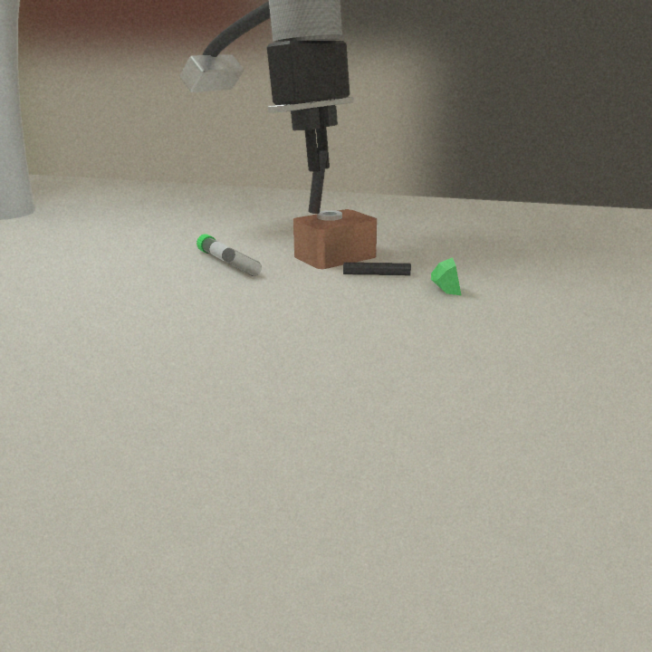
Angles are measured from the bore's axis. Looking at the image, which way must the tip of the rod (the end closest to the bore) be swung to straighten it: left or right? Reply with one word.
right
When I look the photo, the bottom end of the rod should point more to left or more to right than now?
right
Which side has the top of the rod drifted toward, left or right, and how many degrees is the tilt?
Right, 7°
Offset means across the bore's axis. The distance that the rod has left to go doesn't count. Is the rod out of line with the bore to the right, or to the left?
left
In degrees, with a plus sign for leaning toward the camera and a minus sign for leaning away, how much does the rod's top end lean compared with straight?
+6°
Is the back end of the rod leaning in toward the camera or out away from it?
toward
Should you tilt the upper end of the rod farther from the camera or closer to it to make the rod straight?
farther
